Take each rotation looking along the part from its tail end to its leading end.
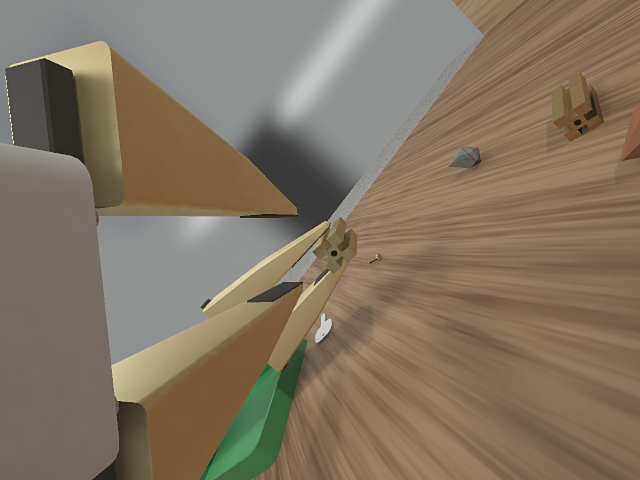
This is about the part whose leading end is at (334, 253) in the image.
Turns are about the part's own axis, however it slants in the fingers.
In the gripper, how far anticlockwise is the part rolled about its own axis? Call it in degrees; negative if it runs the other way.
7
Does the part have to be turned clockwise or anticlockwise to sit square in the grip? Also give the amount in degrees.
Clockwise, 7°
